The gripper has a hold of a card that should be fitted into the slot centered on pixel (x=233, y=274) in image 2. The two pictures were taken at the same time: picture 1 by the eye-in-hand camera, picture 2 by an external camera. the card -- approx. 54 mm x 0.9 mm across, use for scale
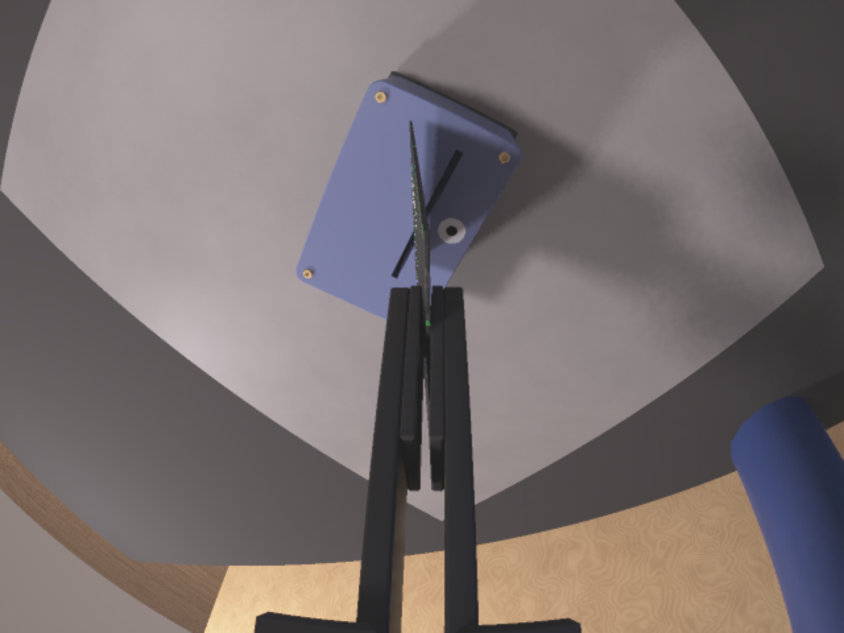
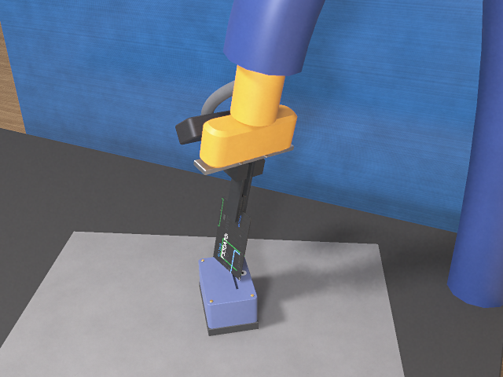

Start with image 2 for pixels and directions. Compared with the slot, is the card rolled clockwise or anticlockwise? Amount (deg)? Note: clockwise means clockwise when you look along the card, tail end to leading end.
27° anticlockwise

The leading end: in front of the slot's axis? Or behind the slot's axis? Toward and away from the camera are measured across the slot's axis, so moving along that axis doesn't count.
Behind

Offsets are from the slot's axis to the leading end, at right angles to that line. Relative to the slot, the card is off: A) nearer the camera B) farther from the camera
B

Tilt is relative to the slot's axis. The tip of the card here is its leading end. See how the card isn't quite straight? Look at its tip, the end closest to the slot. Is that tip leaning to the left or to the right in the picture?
Left

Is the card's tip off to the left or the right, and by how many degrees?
The left, 9°

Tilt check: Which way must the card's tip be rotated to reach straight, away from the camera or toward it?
The tip must be rotated 2° away from the camera.

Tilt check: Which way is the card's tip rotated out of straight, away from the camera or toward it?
The tip is rotated 2° toward the camera.
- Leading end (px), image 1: [413, 196]
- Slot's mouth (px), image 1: [424, 217]
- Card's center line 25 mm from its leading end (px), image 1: [416, 225]
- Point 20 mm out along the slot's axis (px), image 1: [418, 238]
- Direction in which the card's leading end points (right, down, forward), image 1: [-0.06, -0.59, 0.80]
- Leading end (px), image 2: [226, 268]
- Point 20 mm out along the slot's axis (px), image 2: [232, 260]
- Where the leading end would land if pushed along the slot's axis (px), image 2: [226, 271]
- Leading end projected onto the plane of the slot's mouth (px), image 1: [415, 192]

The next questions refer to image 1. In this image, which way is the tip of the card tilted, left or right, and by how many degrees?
Left, 10 degrees

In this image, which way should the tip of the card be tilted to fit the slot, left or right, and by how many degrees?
Right, 10 degrees
